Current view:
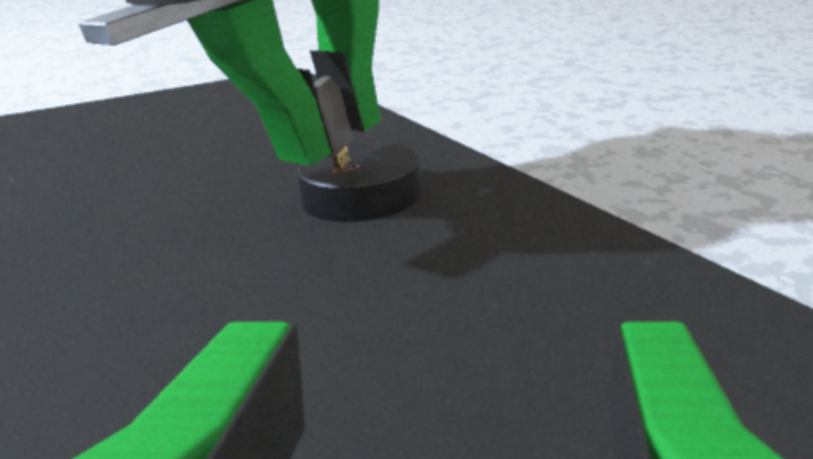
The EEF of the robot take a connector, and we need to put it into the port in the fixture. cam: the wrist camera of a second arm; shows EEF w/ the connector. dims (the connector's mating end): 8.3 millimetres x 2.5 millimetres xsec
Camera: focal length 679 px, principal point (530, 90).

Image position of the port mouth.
(346, 168)
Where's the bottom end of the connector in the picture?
(342, 164)
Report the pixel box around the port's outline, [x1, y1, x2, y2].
[334, 164, 357, 171]
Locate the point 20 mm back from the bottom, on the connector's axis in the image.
(328, 114)
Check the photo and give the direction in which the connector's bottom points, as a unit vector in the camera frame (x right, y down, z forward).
[0.14, 0.91, 0.38]
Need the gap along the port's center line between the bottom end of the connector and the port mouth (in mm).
0.8 mm
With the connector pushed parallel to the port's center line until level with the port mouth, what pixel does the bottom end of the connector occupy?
(343, 166)
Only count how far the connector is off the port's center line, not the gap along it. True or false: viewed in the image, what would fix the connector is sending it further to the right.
True
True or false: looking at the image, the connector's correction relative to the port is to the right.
True
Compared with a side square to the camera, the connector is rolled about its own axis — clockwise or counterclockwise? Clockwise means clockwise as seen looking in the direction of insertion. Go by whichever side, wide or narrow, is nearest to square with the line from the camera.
clockwise
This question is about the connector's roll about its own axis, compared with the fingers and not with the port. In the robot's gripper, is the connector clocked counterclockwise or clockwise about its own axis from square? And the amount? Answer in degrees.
Hard to tell from this view: somewhere between 0 degrees and 31 degrees counterclockwise. I'd look again from closer, or from another side.
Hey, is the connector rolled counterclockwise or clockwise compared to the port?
counterclockwise
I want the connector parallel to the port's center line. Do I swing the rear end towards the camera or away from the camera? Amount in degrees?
away, 4 degrees
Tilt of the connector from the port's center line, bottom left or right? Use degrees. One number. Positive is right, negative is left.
9
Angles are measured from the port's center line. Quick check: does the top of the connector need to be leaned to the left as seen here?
No.
